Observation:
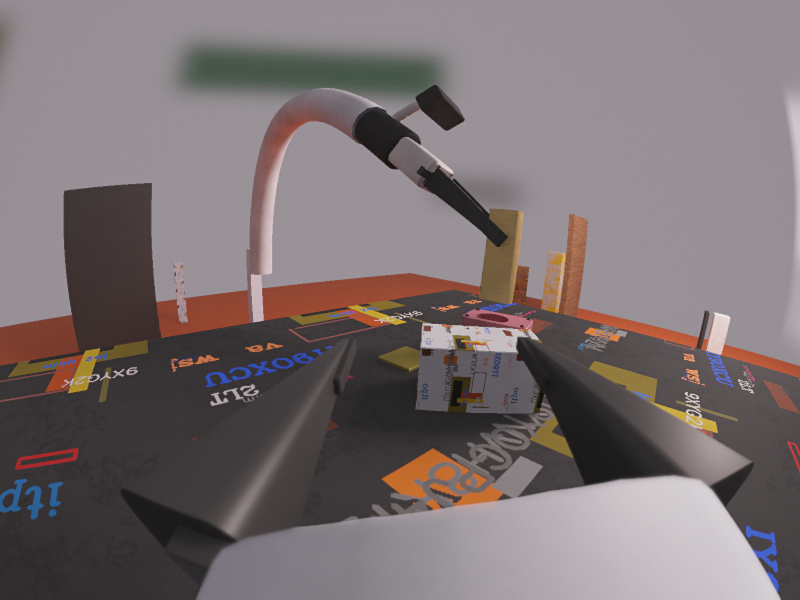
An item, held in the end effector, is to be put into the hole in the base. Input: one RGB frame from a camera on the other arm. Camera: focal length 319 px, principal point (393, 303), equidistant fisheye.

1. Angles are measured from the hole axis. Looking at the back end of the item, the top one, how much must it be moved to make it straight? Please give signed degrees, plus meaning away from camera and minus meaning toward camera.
-6°

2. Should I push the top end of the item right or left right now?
Left
